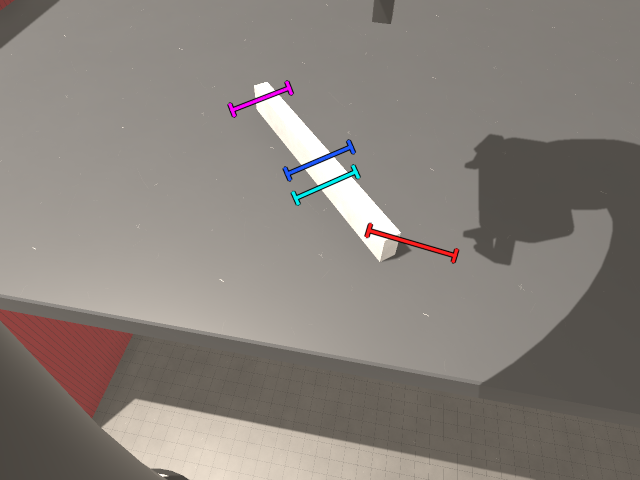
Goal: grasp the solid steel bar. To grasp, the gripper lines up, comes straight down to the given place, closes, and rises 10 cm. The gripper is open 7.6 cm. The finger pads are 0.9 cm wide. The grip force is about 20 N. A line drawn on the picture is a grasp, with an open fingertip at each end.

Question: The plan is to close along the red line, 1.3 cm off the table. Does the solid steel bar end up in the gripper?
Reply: No
